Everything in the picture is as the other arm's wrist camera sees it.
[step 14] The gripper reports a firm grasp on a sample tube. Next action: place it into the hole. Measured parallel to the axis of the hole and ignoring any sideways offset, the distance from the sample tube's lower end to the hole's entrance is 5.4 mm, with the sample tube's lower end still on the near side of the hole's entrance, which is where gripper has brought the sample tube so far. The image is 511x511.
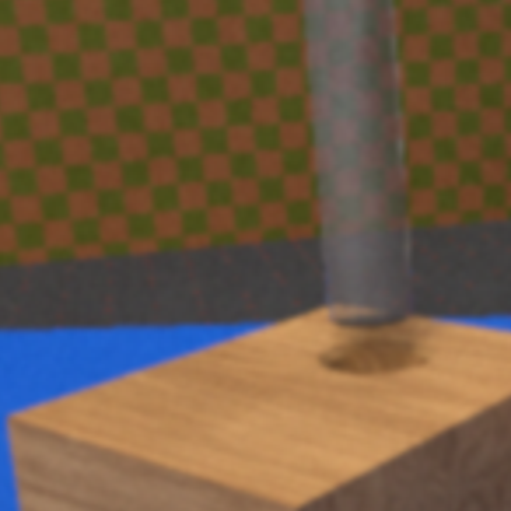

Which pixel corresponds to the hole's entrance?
(377, 355)
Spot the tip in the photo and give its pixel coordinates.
(371, 320)
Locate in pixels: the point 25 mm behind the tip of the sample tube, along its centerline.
(363, 206)
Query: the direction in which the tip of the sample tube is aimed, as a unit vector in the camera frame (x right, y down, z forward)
[0.07, 0.98, 0.16]
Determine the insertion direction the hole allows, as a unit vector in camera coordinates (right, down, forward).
[0.04, 0.97, 0.25]
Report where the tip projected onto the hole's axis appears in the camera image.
(375, 331)
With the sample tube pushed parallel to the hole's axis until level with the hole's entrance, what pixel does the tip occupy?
(372, 344)
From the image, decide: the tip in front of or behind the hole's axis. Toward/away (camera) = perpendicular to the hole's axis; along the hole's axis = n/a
Behind
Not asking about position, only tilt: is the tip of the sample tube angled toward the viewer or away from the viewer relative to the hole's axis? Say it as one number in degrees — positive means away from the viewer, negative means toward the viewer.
-5
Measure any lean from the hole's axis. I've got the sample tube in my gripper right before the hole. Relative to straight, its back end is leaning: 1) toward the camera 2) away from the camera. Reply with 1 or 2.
2
